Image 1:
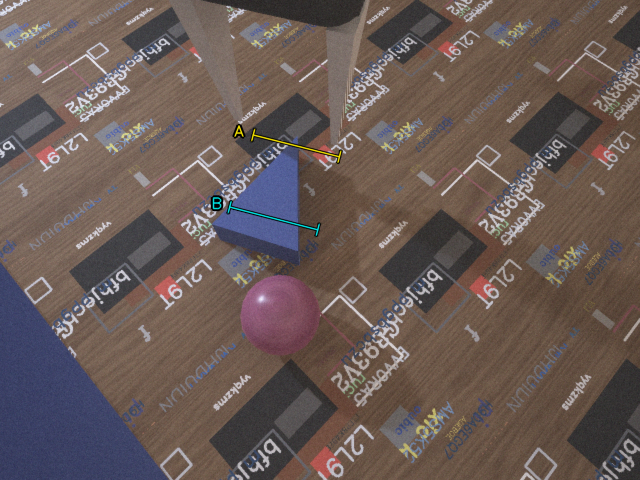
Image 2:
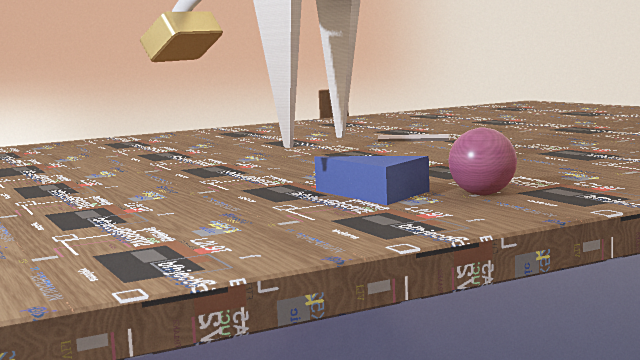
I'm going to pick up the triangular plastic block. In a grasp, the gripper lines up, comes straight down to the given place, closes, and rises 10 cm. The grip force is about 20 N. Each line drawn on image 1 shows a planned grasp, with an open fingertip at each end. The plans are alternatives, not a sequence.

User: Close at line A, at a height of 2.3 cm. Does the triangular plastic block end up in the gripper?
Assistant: Yes

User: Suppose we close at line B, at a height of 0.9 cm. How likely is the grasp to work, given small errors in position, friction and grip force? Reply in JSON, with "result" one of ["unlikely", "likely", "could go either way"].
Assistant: {"result": "likely"}
